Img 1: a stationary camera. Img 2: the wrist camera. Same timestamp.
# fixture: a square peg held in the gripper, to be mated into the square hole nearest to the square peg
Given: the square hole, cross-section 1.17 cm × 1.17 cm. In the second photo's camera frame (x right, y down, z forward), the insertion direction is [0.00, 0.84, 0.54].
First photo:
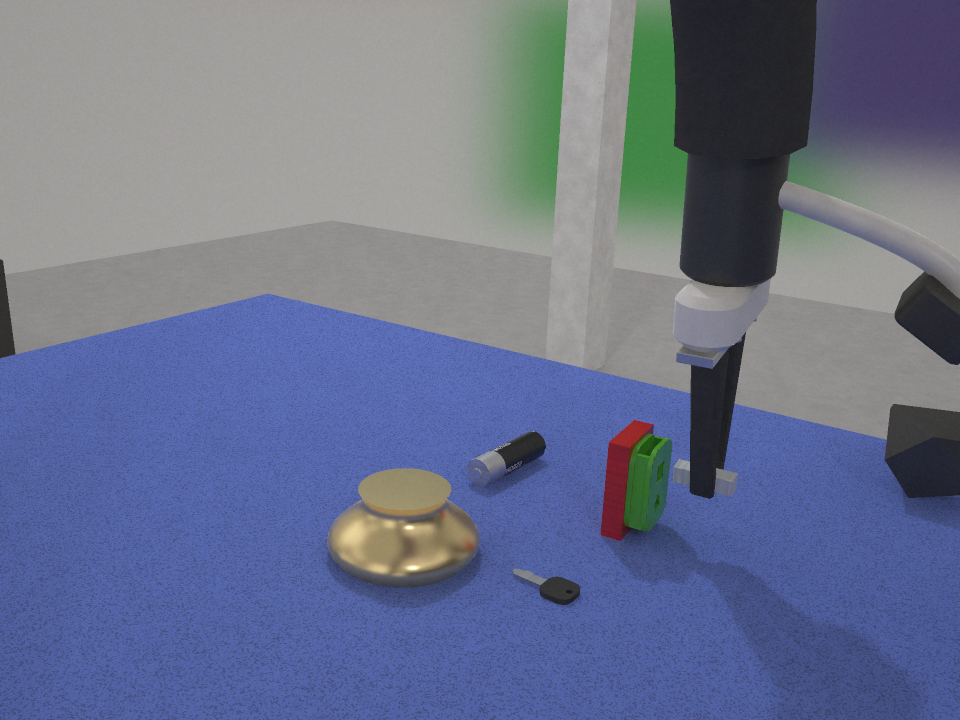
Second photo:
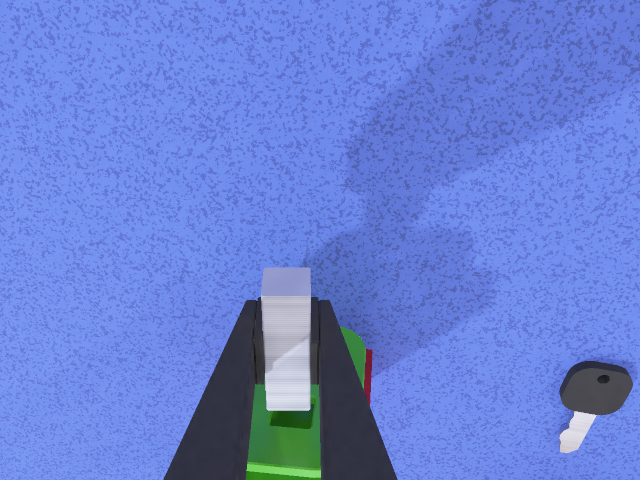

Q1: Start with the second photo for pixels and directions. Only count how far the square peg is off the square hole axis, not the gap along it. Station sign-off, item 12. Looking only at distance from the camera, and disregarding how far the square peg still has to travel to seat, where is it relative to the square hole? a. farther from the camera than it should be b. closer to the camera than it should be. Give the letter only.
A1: b
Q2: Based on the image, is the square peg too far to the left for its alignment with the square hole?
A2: Yes
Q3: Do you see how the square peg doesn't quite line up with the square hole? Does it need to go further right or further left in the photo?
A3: It needs to go further right.
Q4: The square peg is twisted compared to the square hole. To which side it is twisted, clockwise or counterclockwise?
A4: Counterclockwise
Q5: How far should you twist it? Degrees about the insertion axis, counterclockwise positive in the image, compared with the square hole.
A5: -6.8
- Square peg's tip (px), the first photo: (676, 470)
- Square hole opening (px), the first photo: (660, 472)
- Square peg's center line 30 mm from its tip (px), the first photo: (723, 482)
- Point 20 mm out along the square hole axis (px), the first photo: (691, 479)
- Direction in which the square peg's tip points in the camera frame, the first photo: [-0.87, -0.19, 0.46]
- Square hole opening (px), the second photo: (292, 409)
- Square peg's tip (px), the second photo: (288, 394)
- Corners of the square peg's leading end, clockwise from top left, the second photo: (268, 379), (310, 379), (310, 410), (266, 410)
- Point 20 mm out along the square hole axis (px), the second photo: (291, 356)
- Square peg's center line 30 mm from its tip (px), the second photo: (286, 304)
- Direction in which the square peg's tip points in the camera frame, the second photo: [0.00, 0.84, 0.54]
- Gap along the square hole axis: 0.0097 m
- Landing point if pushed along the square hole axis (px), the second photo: (289, 419)
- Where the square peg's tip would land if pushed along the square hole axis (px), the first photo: (661, 466)
